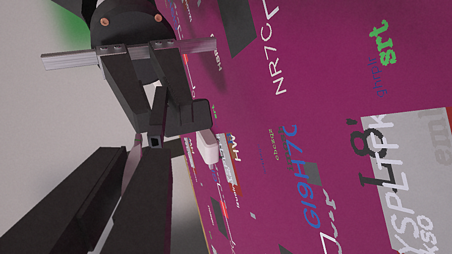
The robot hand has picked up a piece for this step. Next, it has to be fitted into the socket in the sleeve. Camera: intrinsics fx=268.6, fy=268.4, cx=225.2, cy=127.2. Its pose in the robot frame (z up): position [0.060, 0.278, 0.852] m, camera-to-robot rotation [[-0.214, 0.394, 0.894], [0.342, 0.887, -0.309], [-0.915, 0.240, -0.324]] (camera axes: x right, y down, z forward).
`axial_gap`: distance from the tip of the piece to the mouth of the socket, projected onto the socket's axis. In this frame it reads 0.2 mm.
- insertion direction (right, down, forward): [-0.11, -0.59, 0.80]

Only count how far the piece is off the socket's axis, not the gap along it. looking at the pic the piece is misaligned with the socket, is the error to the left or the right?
to the left

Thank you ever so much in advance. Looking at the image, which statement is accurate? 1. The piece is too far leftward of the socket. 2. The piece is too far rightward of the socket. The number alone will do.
1

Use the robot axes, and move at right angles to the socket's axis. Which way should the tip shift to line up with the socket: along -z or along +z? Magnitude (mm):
-z, 5.1 mm
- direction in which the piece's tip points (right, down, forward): [-0.15, -0.62, 0.77]

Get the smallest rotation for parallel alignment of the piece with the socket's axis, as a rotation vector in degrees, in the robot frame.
[2, 1, 2]
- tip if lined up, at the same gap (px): [154, 142]

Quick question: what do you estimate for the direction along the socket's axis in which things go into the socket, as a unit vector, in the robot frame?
[0.50, -0.81, -0.30]
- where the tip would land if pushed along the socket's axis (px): [139, 136]

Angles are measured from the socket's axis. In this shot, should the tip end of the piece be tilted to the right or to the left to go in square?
It should be tilted to the right.

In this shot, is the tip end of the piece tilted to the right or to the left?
It's tilted to the left.

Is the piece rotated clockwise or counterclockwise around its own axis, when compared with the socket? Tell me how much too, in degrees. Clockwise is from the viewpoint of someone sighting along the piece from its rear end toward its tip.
Unclear from this view: somewhere between 4 degrees clockwise and 27 degrees counterclockwise. I'd look again from closer, or from another side.
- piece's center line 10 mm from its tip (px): [136, 155]

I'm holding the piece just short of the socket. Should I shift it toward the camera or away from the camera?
I should shift it away from the camera.
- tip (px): [139, 136]
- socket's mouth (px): [154, 142]
